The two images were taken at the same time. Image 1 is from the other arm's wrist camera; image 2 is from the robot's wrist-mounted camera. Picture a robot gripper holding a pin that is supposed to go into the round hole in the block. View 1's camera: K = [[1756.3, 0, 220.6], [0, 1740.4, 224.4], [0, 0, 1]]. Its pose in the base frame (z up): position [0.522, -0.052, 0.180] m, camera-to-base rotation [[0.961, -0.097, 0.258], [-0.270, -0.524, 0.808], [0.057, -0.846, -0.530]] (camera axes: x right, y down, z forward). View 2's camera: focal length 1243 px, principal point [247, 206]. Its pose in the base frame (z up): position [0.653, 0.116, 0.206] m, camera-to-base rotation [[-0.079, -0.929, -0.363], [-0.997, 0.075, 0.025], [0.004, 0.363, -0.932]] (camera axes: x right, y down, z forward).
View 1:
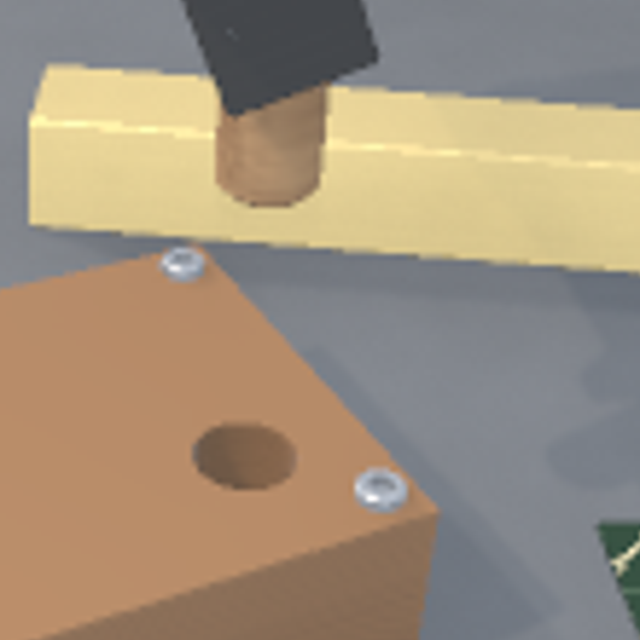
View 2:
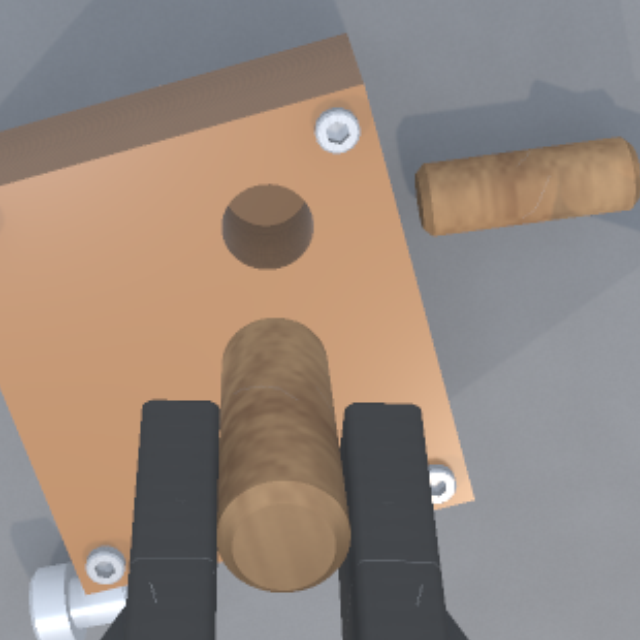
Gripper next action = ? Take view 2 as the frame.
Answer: It's lined up and straight, so slide it straight in.
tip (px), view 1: [266, 187]
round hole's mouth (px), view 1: [244, 455]
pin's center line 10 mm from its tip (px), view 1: [272, 114]
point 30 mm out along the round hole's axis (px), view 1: [260, 266]
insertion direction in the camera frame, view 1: [-0.06, 0.85, 0.53]
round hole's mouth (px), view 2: [267, 227]
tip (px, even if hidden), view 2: [274, 359]
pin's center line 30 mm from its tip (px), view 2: [281, 505]
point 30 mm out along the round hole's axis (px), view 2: [272, 315]
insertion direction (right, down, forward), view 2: [0.00, -0.36, 0.93]
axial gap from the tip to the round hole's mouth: 41.4 mm
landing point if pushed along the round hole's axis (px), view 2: [267, 228]
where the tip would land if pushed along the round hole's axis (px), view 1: [243, 455]
